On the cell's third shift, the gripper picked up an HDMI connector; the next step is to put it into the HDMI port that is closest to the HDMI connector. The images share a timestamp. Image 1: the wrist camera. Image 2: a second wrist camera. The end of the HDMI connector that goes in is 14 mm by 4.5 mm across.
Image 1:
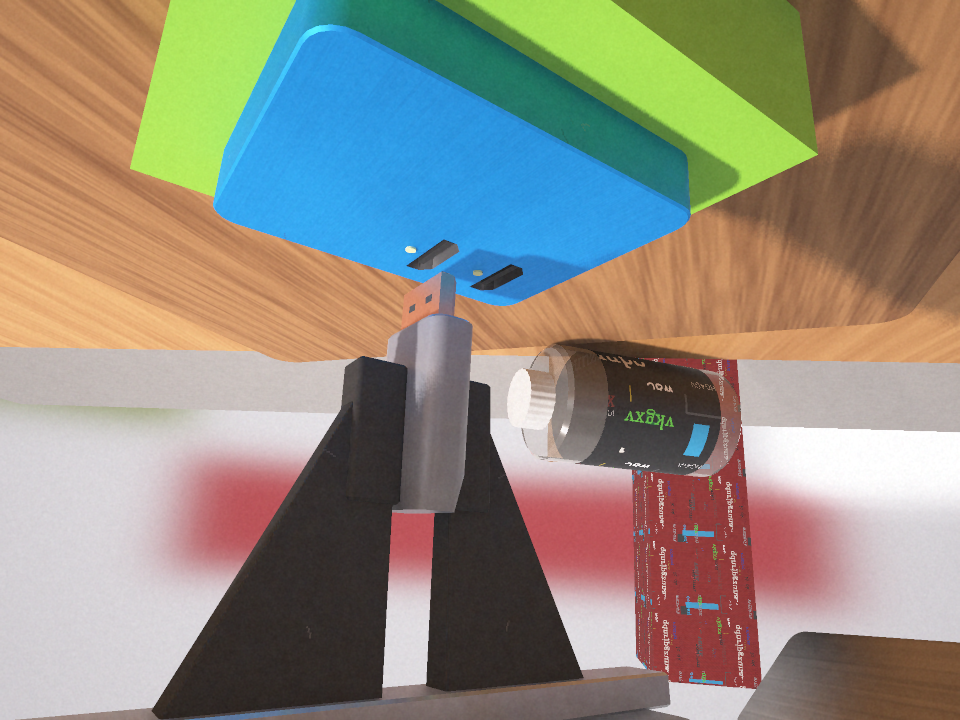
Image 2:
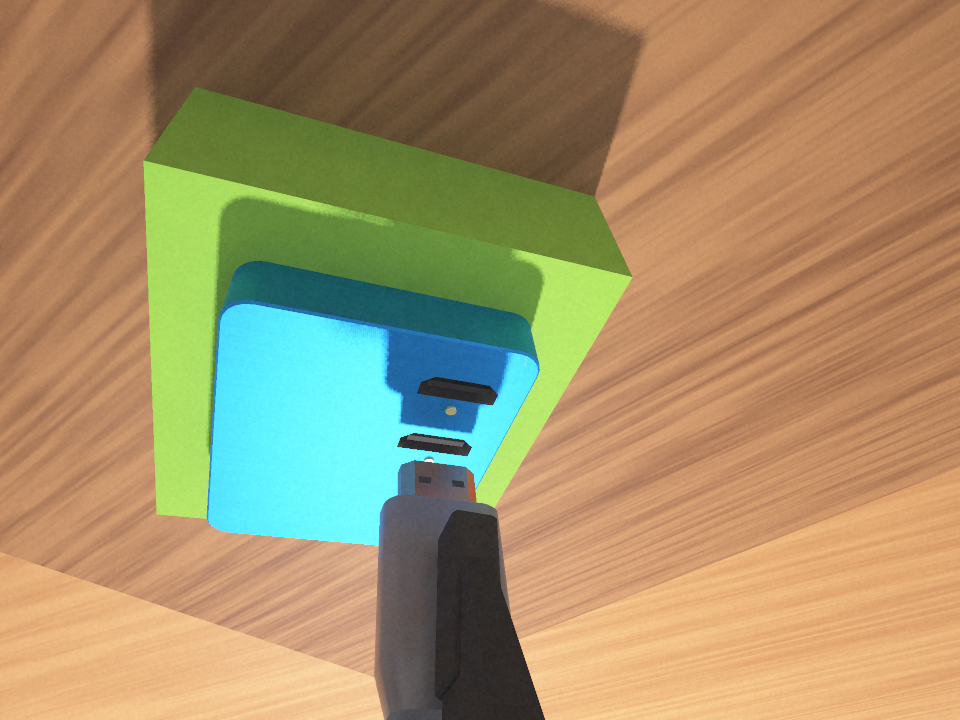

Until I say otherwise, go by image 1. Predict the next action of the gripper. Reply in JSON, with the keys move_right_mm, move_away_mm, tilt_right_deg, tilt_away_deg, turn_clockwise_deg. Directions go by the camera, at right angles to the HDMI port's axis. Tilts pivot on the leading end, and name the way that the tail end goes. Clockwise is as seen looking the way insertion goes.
{"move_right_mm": 0.0, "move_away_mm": 0.0, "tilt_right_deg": 0, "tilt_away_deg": 0, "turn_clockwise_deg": 0}
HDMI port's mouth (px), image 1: (434, 257)
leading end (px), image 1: (432, 285)
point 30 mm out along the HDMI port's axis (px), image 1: (422, 410)
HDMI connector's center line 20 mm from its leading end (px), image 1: (424, 388)
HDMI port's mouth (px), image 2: (435, 444)
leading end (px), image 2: (437, 469)
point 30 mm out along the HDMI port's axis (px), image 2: (443, 594)
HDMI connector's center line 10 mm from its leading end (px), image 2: (439, 516)
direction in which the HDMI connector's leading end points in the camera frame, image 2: [-0.08, -0.68, 0.73]
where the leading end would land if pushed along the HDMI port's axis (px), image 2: (436, 444)
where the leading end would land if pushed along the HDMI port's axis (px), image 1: (434, 257)
